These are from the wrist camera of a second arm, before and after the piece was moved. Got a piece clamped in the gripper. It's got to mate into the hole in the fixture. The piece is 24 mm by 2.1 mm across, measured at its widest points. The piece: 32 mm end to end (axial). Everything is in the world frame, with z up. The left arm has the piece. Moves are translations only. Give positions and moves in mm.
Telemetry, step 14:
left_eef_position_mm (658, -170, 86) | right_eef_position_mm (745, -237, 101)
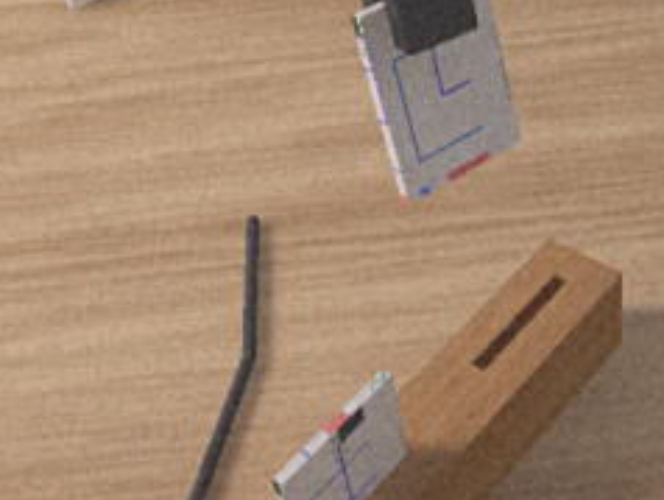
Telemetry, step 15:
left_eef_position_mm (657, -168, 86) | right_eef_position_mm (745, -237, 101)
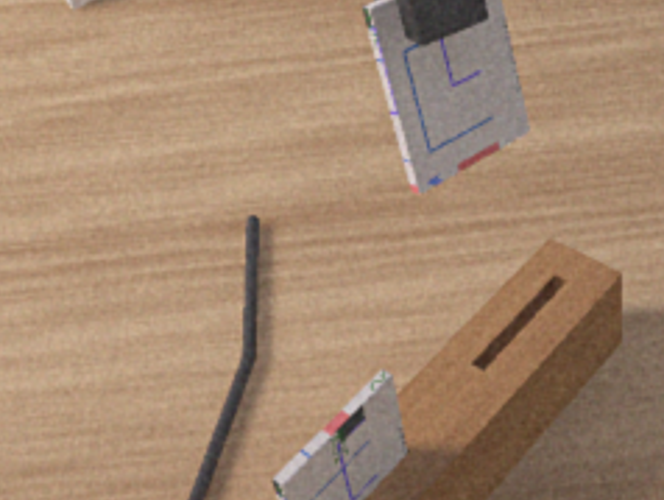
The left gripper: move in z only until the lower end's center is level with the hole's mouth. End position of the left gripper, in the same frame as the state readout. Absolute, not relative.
(657, -168, 57)
